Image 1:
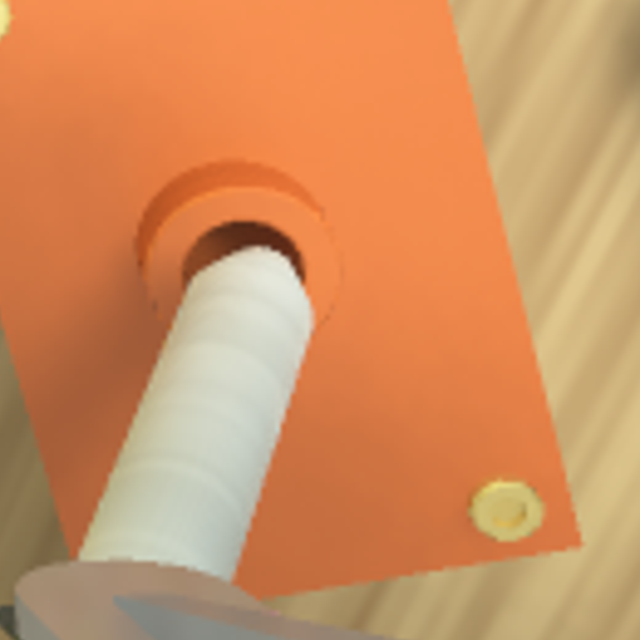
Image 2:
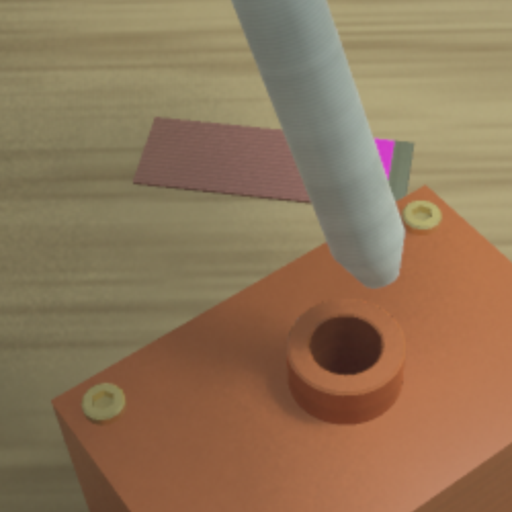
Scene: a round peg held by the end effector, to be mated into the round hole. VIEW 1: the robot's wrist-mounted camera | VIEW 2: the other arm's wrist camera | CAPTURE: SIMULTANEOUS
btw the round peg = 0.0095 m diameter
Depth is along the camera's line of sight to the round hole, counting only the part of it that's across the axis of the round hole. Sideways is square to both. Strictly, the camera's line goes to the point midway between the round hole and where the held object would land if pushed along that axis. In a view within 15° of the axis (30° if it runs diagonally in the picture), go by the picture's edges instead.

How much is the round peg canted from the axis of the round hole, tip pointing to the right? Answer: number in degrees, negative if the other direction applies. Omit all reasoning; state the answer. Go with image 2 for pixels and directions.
18.1
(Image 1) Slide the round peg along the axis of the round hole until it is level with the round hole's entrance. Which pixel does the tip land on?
(240, 224)
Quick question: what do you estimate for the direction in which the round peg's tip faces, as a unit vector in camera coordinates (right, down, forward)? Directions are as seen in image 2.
[0.32, 0.72, 0.62]
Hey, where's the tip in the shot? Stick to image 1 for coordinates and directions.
(261, 274)
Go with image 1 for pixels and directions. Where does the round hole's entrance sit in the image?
(243, 275)
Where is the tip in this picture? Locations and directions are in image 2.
(380, 274)
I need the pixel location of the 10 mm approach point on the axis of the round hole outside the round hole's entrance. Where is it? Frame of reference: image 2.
(346, 298)
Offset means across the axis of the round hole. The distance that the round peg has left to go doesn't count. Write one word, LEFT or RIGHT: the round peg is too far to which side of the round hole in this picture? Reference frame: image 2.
RIGHT
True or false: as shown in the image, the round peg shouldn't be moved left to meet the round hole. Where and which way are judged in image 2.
False
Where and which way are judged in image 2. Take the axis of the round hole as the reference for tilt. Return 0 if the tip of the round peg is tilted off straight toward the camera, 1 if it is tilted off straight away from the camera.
0
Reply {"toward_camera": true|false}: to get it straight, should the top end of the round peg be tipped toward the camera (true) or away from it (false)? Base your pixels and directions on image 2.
{"toward_camera": true}
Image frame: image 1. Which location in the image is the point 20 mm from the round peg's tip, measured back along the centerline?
(211, 412)
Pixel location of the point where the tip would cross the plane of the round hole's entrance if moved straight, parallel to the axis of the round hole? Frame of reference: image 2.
(376, 331)
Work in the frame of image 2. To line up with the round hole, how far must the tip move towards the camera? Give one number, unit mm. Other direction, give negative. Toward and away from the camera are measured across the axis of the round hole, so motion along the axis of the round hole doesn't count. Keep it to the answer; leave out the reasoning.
2
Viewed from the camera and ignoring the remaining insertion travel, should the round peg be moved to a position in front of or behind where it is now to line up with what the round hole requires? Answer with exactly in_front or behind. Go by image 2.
in_front
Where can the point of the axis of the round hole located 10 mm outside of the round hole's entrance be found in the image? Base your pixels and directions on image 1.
(261, 318)
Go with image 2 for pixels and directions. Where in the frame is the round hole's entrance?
(346, 343)
